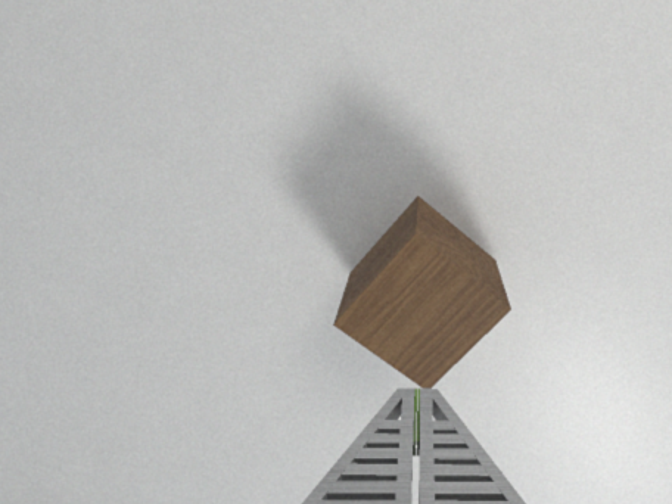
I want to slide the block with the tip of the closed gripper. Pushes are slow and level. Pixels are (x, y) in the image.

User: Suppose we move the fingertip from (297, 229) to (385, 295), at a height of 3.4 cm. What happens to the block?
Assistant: It slides, and turns counterclockwise by about 15° (seen from above).
